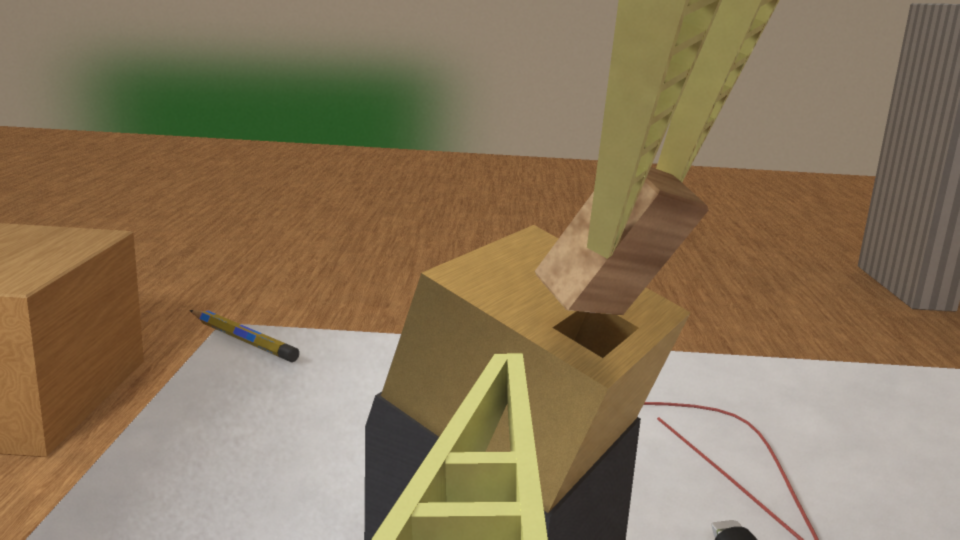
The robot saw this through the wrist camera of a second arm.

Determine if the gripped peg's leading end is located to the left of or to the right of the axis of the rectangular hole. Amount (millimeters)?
Left, 9.5 mm

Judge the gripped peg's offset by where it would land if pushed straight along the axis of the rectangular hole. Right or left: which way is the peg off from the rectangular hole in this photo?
It's off to the left.
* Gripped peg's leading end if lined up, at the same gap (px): x=613, y=291

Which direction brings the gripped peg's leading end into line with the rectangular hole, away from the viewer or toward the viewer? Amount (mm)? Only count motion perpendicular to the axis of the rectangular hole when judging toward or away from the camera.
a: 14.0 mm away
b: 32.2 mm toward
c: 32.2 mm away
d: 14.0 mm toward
a

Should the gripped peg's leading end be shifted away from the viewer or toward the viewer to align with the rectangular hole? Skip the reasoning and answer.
Away
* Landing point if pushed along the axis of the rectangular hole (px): x=561, y=333

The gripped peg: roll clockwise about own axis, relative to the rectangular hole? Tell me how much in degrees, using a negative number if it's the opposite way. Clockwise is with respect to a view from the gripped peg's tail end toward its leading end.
19
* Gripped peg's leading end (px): x=578, y=295

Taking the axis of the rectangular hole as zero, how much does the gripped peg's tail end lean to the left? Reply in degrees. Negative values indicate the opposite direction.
-13

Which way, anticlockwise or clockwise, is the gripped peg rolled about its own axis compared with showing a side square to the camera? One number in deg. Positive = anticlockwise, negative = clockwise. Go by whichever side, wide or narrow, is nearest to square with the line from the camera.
-29
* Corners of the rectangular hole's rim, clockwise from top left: x=552, y=327, x=592, y=300, x=639, y=327, x=602, y=358

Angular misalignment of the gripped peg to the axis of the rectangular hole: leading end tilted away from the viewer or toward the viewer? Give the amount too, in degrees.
Toward, 5 deg

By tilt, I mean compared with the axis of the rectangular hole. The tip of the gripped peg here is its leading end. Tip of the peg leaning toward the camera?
Yes
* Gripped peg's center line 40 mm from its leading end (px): x=659, y=192
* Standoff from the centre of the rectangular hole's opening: 14.4 mm

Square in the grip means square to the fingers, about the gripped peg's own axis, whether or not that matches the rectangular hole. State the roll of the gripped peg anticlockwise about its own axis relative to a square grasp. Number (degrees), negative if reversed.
-22
